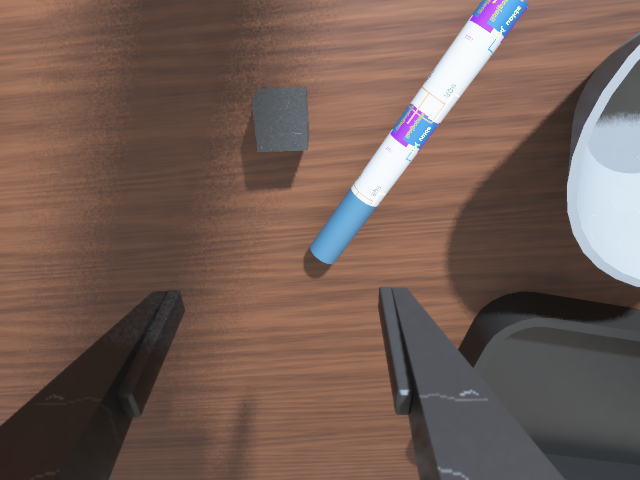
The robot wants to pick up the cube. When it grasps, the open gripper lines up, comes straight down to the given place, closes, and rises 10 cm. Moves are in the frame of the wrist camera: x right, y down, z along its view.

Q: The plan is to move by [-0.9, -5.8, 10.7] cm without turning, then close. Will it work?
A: Yes

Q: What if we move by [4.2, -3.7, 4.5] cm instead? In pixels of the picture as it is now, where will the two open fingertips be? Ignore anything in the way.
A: [368, 159] and [495, 156]

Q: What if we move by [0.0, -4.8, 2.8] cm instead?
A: [217, 105] and [363, 101]
